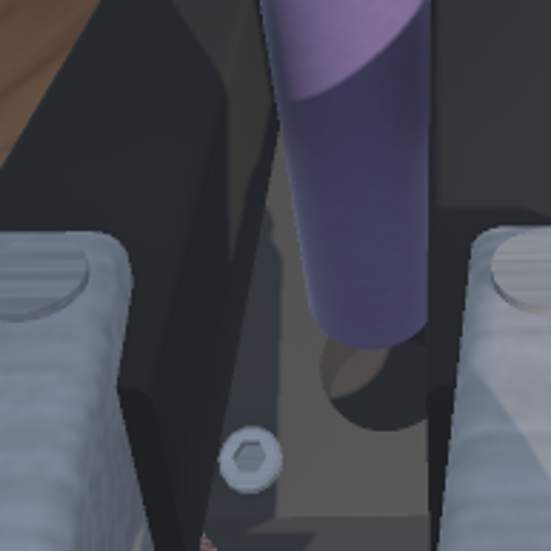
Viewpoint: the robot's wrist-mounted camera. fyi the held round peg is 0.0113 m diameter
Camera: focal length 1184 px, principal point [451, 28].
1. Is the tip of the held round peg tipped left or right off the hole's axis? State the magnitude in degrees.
2 degrees left

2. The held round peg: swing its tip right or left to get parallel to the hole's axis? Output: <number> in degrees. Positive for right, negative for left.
+2

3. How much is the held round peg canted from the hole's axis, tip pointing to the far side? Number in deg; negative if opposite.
-9

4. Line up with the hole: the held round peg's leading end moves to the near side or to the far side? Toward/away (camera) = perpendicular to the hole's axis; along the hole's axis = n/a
Far side

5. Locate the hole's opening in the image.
[387, 363]

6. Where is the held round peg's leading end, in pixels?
[372, 291]

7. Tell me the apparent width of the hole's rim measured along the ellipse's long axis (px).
135

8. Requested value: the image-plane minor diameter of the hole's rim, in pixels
129

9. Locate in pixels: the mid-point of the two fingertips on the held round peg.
[357, 3]

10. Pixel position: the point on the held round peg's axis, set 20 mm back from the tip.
[360, 147]

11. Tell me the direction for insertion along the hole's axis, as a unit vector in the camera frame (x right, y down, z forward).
[0.00, 0.58, 0.82]

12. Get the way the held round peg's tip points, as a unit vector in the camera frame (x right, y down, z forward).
[0.00, 0.70, 0.71]

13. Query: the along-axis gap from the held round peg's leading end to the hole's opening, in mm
28

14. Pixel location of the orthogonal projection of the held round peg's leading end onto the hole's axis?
[372, 254]

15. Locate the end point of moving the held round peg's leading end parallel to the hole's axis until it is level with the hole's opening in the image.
[388, 396]

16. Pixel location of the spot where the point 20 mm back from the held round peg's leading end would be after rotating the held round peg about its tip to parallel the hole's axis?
[357, 184]
